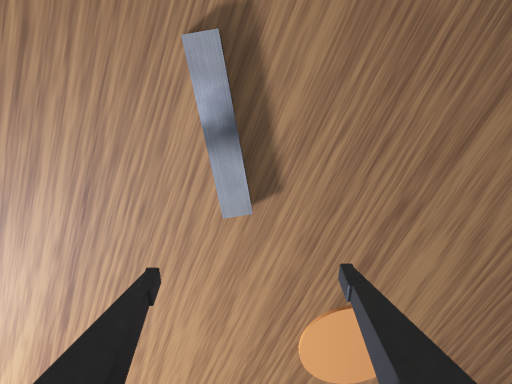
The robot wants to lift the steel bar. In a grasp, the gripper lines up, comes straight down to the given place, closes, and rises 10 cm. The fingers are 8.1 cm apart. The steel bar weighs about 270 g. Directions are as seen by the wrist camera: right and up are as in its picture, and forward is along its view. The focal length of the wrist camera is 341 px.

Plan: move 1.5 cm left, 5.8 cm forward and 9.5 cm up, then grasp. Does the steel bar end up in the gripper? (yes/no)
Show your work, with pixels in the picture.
Open fingertips: (162, 99) and (292, 98)
Their height above the table: 0.8 cm
Way in: clear.
The fingers overlap it by 0.6 cm from their tips.
Width at the pads: 2.1 cm
Once gripped, the pads press on it head-on.
Weight: about 270 g
Center of mass: (221, 131), 2.1 cm horizontally from the middle of where it's gripped
The pads can hold that.
Answer: yes

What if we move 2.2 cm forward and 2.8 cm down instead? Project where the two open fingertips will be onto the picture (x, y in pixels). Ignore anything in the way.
(172, 319) and (328, 315)

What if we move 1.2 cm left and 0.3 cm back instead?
(131, 276) and (313, 272)

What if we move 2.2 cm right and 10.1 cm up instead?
(208, 51) and (385, 50)

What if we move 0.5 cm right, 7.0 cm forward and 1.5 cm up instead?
(198, 226) and (321, 224)

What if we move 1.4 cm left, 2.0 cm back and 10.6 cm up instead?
(111, 18) and (315, 17)

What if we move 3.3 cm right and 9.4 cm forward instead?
(241, 243) and (352, 241)
